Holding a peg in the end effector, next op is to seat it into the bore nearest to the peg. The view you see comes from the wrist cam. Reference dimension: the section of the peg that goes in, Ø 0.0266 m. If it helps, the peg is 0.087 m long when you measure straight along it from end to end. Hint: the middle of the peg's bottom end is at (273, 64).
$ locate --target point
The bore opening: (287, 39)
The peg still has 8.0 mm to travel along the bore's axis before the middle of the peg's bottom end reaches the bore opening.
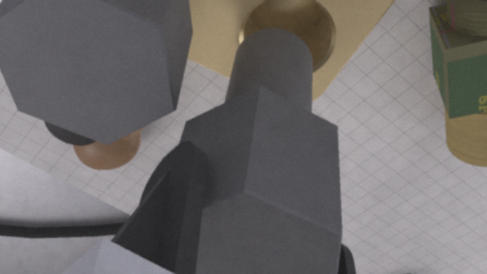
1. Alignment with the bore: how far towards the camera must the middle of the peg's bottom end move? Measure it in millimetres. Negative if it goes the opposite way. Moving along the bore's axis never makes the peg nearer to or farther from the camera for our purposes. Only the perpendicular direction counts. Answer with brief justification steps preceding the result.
Leading end at (273, 64), bore at (287, 39)
Gap along the axis ≈ 8.0 mm
Pushed straight in, it lands at (273, 52)
Its miss has a component of 12.6 px farther from the camera
Scale that way ≈ 2.56 px/mm
Offset = 12.6 / 2.56 = 4.9 mm
=> 4.9
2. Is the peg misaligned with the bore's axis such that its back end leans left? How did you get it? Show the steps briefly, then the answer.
Leading end at (273, 64)
50 mm back along its center line: (261, 158)
If it were straight, that would be at (272, 166)
The difference has a component of 10.3 px left
At about 3.68 px/mm, that's 10.3 / 3.68 = 2.8 mm
Its back end leans asin(2.8 / 50) = 3° that way, so its leading end points right
=> yes
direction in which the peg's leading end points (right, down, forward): [0.08, -0.67, 0.74]
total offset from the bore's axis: 6.9 mm
